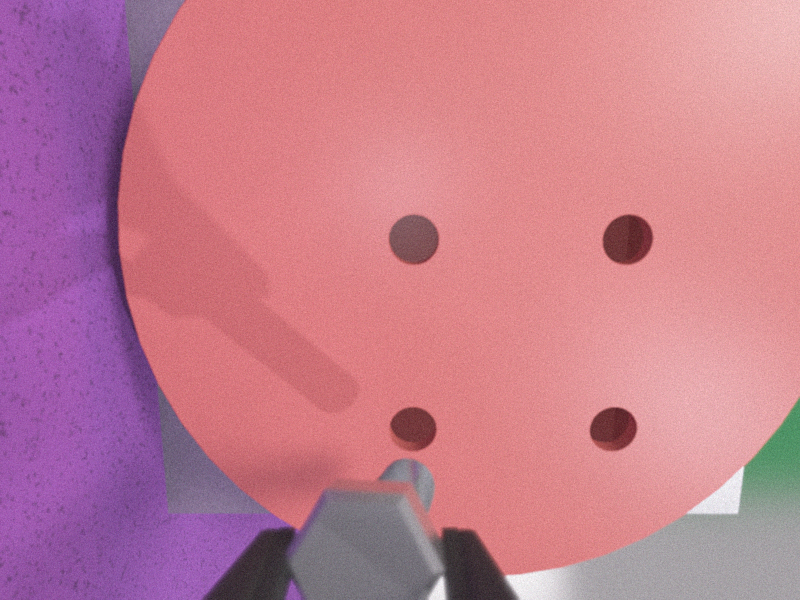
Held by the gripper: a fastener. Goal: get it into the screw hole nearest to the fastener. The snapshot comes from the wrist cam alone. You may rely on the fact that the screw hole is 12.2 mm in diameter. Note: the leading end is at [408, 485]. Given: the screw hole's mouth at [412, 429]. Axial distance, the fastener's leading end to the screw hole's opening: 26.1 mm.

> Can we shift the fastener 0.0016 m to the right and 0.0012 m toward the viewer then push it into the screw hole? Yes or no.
No. Swing the fastener's back end 7.5 degrees to the right and 17.1 degrees away from the viewer, pivoting on its leading end. Then make that move, and guide it straight in.
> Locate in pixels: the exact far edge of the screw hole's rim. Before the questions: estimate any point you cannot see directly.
[413, 451]
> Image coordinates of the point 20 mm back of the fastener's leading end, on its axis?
[393, 510]
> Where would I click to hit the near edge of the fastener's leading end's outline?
[408, 458]
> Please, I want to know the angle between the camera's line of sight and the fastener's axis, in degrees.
14.2
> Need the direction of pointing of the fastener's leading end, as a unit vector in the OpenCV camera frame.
[0.14, 0.10, 0.98]
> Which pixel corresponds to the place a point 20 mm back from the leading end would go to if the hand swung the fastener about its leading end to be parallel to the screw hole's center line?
[409, 543]
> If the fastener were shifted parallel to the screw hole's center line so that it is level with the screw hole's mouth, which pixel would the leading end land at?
[406, 433]
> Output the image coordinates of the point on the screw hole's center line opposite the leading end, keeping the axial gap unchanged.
[415, 480]
